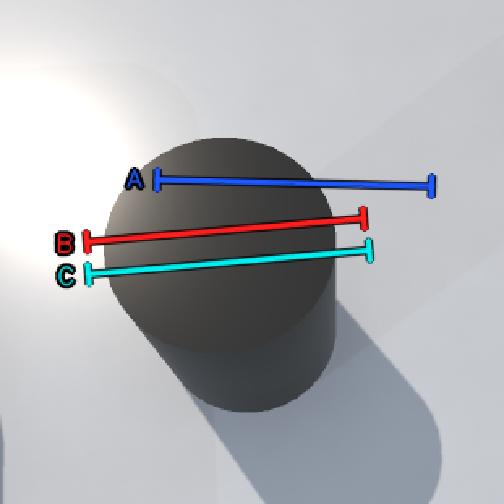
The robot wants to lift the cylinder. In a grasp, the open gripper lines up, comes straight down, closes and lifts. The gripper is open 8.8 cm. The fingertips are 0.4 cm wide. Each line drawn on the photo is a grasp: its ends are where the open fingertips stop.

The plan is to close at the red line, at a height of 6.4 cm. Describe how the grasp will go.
It's held firmly, and lifts cleanly.
